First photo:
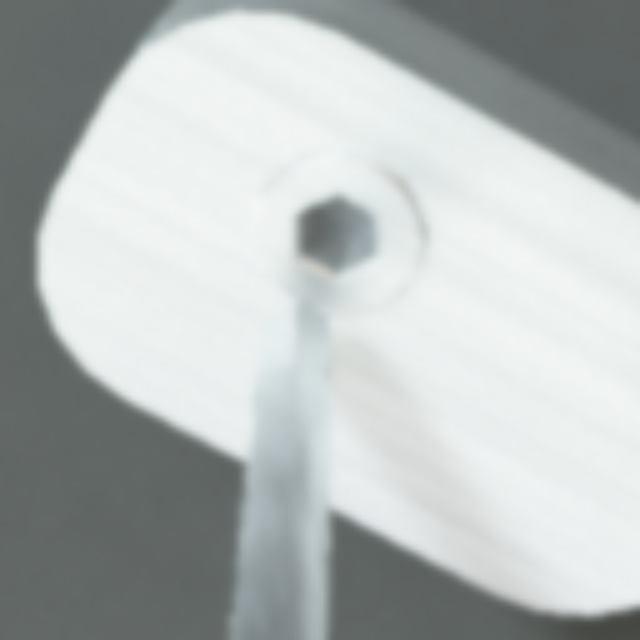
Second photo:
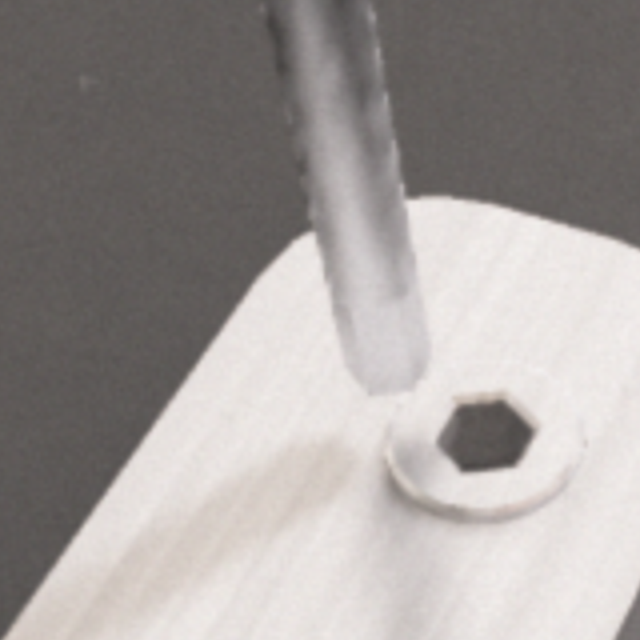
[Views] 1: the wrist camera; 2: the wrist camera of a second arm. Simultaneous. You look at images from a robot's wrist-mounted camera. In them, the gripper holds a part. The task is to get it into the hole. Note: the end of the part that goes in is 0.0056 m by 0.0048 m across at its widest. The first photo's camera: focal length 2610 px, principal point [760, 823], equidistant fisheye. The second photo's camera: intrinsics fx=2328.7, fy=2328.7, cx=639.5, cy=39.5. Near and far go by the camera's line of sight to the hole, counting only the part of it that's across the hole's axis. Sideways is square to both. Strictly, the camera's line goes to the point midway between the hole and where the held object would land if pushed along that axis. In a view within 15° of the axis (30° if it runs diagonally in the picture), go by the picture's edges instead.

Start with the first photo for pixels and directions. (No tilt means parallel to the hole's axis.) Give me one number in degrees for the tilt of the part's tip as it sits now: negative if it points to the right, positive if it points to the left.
+7°

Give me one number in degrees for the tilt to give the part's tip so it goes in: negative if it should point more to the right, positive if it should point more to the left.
-7°

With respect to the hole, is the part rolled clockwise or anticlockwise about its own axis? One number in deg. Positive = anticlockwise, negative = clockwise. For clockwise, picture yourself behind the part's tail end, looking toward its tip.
0

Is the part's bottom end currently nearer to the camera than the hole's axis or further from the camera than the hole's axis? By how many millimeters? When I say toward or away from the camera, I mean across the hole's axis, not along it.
Further, 6 mm

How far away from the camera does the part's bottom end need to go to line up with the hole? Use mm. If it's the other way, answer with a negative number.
-6
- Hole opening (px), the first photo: [337, 237]
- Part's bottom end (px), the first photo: [298, 333]
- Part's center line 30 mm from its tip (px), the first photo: [283, 553]
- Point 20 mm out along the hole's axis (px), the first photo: [295, 354]
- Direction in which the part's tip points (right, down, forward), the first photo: [-0.12, -0.62, 0.78]
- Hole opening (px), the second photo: [484, 431]
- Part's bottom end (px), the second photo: [389, 365]
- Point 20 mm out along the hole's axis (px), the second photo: [466, 212]
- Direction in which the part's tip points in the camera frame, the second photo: [0.03, 0.66, 0.75]
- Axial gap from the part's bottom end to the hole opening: 5 mm
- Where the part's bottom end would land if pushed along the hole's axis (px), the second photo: [395, 413]
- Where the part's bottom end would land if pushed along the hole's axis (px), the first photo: [307, 306]

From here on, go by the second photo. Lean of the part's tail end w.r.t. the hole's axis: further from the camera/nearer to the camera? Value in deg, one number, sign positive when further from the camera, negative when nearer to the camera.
-7

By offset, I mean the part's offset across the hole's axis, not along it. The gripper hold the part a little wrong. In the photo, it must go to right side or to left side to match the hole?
Right side

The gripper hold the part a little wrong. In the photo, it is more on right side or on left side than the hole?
Left side

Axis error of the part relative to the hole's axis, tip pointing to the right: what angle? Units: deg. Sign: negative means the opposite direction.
2

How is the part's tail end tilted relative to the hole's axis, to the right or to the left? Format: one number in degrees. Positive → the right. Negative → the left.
-2
